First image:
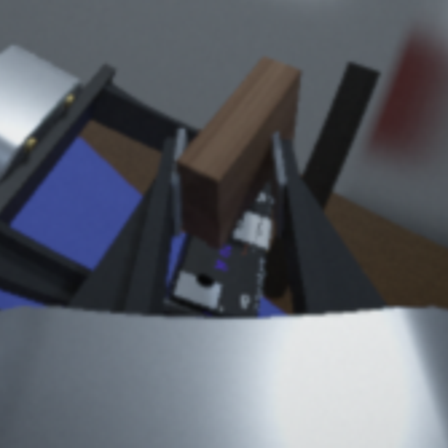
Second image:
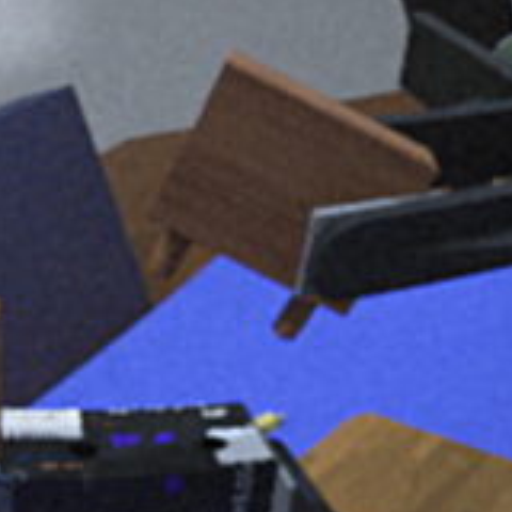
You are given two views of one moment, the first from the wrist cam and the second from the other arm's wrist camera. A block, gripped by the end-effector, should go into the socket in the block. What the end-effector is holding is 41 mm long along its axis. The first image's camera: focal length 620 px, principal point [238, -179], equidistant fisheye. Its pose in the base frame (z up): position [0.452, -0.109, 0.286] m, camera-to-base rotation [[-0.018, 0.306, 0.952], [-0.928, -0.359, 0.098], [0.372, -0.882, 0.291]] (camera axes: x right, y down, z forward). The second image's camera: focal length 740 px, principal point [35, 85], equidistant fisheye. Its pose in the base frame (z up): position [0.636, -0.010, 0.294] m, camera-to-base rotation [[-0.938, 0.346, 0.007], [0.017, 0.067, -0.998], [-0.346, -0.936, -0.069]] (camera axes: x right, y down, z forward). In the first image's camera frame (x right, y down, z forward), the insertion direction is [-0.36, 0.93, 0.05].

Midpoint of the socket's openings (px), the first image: [212, 254]
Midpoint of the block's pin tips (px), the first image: [240, 207]
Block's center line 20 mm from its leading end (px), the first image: [241, 165]
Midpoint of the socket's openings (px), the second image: [149, 447]
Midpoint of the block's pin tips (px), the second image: [221, 302]
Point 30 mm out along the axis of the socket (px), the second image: [157, 305]
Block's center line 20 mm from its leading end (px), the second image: [276, 212]
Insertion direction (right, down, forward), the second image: [0.00, 1.00, 0.07]
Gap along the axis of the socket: 30.2 mm
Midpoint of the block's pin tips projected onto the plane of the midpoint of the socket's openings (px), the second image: [209, 445]
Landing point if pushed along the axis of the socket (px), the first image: [203, 277]
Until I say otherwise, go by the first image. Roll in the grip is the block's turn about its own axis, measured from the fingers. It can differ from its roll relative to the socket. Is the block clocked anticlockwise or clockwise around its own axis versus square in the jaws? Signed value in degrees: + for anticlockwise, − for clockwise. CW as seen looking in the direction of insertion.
-30
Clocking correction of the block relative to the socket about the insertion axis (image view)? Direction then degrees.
CCW 19 deg
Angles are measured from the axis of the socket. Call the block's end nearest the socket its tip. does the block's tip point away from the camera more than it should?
yes
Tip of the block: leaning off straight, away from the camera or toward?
Away
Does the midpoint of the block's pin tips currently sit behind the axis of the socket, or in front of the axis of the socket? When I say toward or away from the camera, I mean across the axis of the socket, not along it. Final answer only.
In front
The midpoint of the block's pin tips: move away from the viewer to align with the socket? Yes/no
Yes
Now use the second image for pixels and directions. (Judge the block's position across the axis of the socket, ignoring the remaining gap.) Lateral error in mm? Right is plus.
11.6 mm
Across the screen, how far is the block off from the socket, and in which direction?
11.6 mm to the right
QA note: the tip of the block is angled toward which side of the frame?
Left
